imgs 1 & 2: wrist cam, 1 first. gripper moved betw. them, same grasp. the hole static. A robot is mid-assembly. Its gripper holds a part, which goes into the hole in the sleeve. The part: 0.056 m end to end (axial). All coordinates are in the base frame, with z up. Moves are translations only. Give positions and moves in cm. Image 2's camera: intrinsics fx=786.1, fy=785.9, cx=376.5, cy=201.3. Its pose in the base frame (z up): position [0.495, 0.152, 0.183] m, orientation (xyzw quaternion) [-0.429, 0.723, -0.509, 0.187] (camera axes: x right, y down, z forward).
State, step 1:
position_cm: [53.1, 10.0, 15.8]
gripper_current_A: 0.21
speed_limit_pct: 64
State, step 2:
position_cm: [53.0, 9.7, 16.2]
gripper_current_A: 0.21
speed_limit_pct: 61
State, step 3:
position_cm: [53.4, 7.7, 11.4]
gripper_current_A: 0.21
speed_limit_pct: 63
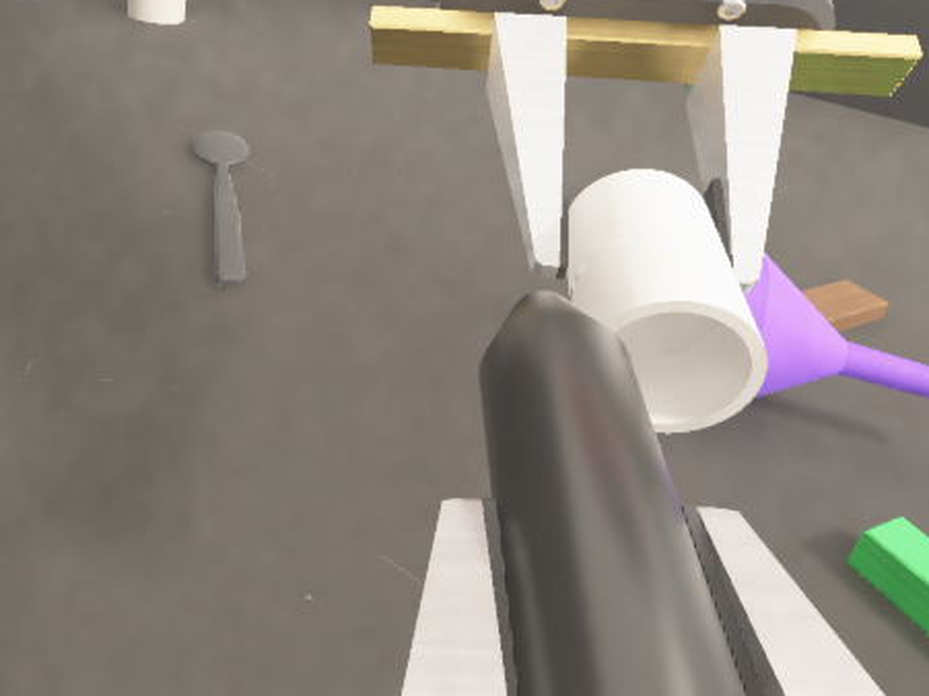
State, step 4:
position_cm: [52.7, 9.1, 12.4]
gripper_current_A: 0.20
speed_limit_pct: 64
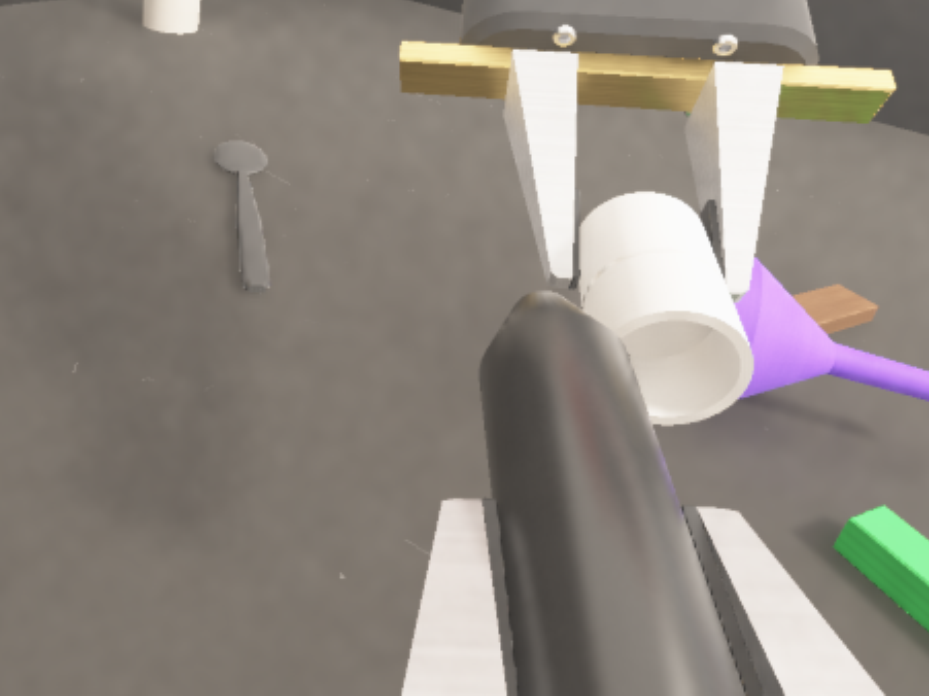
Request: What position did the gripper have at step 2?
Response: [53.0, 9.7, 16.2]
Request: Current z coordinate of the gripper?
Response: 12.4
